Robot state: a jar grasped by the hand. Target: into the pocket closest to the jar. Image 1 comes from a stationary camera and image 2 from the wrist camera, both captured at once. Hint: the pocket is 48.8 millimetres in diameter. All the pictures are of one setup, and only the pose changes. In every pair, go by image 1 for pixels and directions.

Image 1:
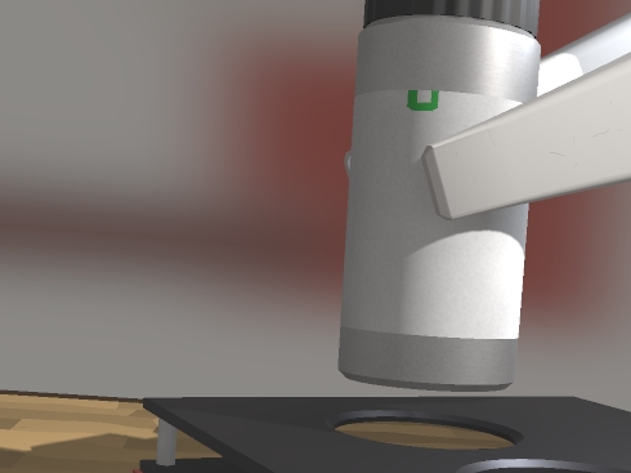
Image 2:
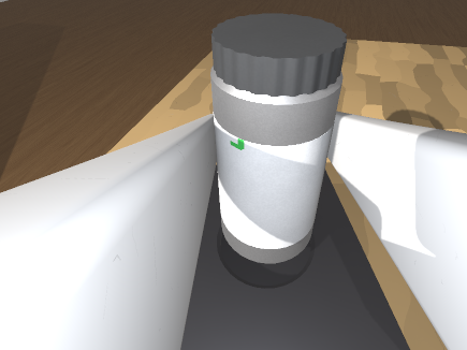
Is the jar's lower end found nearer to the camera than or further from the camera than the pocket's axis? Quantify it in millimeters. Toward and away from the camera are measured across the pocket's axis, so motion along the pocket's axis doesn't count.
0 mm
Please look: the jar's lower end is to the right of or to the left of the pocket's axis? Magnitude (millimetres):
1 mm left
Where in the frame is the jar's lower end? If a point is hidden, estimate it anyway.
(425, 381)
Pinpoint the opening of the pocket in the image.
(425, 428)

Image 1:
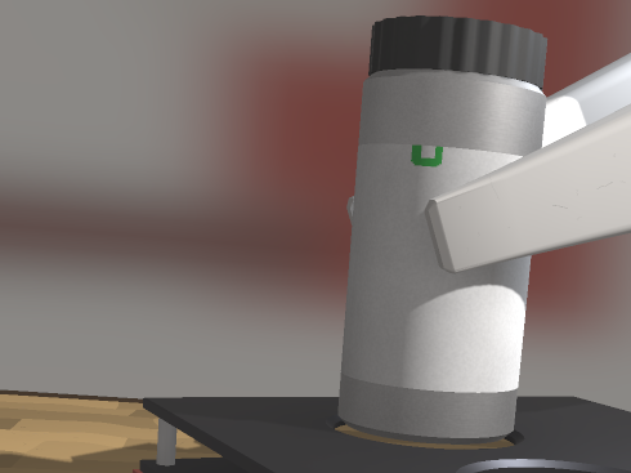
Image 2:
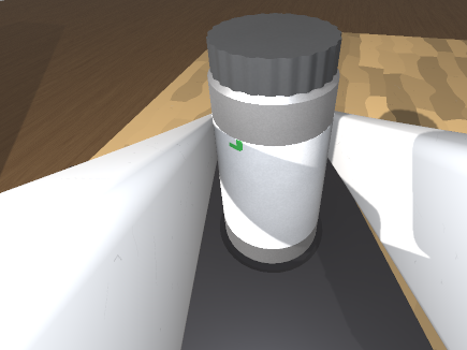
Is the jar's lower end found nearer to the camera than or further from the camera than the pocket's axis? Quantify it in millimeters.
0 mm
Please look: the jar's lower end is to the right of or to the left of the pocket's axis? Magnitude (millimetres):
0 mm
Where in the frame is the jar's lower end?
(425, 427)
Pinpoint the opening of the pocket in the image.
(425, 428)

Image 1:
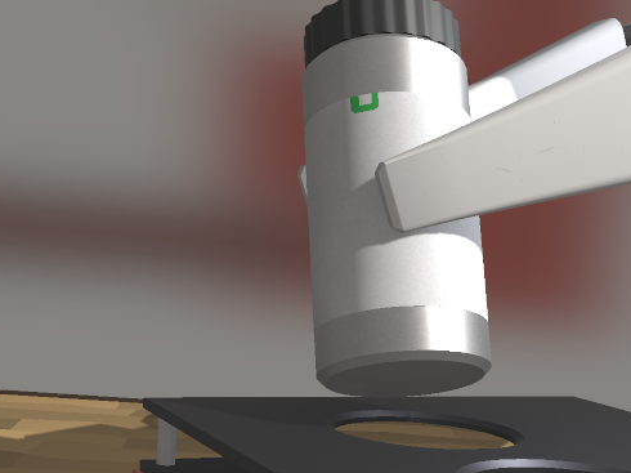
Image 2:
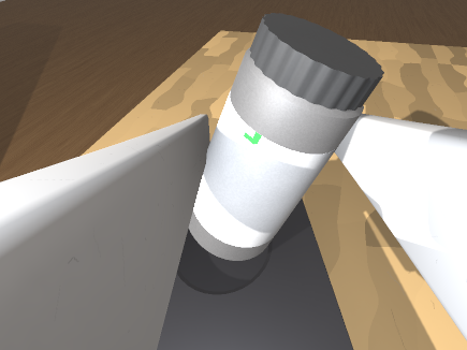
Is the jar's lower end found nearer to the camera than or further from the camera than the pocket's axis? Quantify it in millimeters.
2 mm further
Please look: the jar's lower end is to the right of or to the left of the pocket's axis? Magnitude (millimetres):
6 mm left
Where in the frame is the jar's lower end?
(404, 380)
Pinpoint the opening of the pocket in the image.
(425, 428)

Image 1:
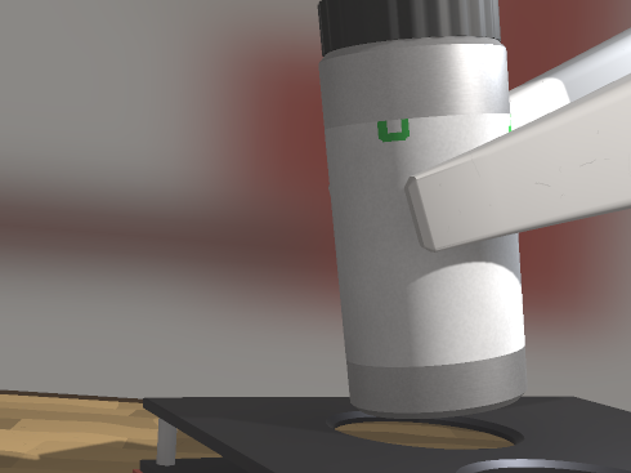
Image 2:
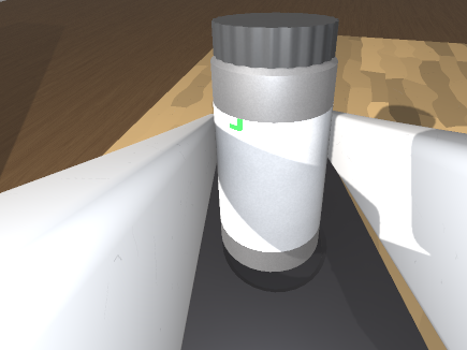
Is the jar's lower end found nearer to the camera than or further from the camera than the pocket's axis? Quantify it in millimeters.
1 mm nearer
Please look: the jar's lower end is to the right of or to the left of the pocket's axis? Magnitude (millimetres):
3 mm right
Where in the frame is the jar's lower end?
(439, 400)
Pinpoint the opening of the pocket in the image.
(425, 428)
